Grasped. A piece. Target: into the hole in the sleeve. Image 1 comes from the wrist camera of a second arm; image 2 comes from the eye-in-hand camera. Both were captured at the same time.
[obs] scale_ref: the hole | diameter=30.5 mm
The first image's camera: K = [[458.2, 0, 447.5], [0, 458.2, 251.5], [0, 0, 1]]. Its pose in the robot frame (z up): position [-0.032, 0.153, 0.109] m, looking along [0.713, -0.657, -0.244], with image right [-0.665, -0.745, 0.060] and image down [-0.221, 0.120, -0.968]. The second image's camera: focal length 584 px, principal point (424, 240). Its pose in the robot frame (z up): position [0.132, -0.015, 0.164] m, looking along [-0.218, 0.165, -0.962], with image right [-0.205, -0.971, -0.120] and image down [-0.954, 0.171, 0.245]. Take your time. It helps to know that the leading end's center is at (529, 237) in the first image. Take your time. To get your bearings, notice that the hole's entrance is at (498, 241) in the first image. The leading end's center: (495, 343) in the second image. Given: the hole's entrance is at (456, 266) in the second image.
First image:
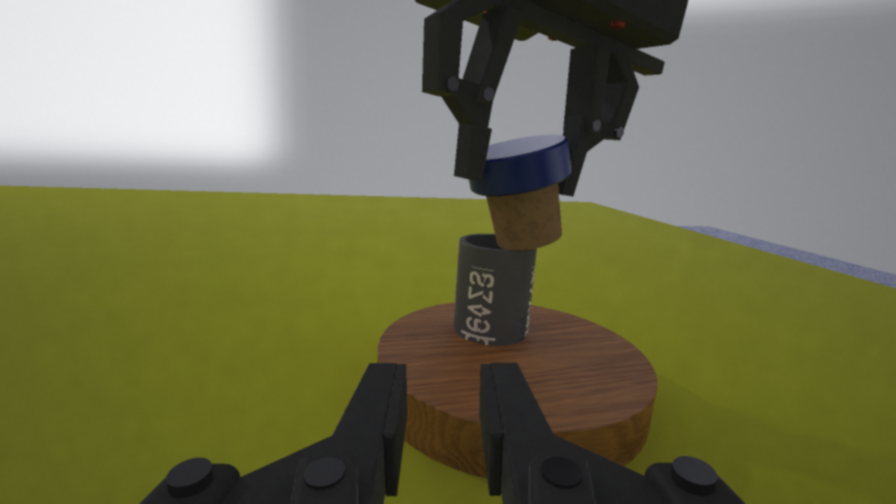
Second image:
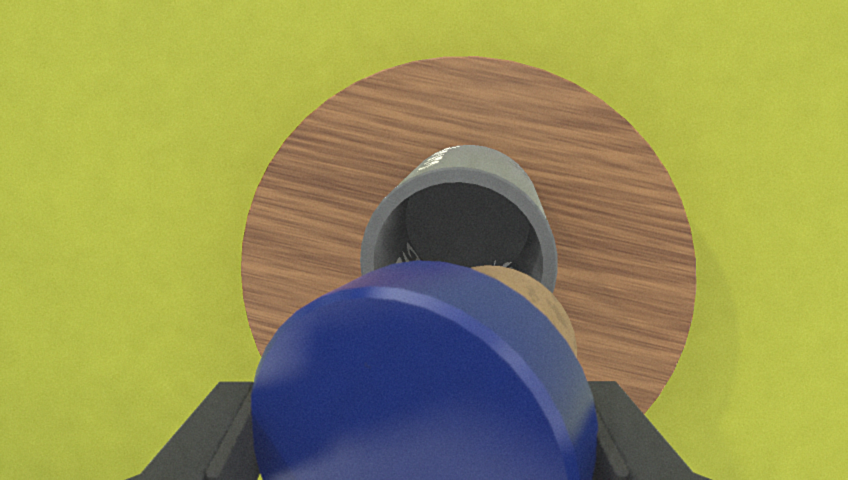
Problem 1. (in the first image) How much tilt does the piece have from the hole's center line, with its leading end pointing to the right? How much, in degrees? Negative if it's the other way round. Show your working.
Leading end at (529, 237)
30 mm back along its center line: (518, 171)
If it were straight, that would be at (536, 168)
The difference has a component of 17.9 px to the left
At about 2.41 px/mm, that's 17.9 / 2.41 = 7.4 mm
Its tail end leans asin(7.4 / 30) = 14° that way, so its leading end points to the right
Final answer: 14
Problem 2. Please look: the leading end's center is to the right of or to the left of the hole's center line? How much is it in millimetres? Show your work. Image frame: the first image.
Leading end at (529, 237), hole at (498, 241)
Gap along the axis ≈ 4.3 mm
Pushed straight in, it lands at (528, 246)
Its miss has a component of 30.5 px to the right
Scale that way ≈ 2.24 px/mm
Offset = 30.5 / 2.24 = 13.6 mm
Final answer: Right, 13.6 mm
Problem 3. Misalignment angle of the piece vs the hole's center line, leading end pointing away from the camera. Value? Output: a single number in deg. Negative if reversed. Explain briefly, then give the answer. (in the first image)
If it were straight, the piece would be seen about 78° from end-on
It's seen about 70° from end-on
Its tail end leans 78 - 70 = 8° nearer to the camera, so its leading end points further from the camera
Final answer: 8
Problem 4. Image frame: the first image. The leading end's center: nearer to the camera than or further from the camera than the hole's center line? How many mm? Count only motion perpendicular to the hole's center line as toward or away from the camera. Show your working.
The first image: leading end at (529, 237), hole at (498, 241)
The second image: leading end at (495, 343), hole at (456, 266)
Let g be the gap along the axis, d the offset away from the first image's camera, and s the offset to the right in the first image
s ≈ 13.6 mm
In the first image it looks 2.9 mm out along the axis: 0.98 g + 0.21 d - 0.01 s = 2.9
In the second image it looks 11.8 mm out along the axis: 0.3 g - 0.85 d + 0.44 s = 11.8
Solving: g = 4.2 mm, d = -5.3 mm
Final answer: Nearer, 5.3 mm
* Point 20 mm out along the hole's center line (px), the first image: (501, 197)
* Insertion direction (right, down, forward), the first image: [-0.06, 0.97, 0.24]
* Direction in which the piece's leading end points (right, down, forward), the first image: [0.21, 0.91, 0.35]
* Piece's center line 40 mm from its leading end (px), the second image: (392, 465)
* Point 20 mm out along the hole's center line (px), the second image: (447, 305)
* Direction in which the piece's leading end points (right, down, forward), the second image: [0.40, -0.19, 0.90]
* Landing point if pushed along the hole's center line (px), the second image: (495, 334)
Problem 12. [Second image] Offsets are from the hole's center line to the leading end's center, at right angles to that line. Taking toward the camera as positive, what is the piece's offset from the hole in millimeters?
-12.2 mm
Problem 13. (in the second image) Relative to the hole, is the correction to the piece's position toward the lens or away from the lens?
Toward the lens
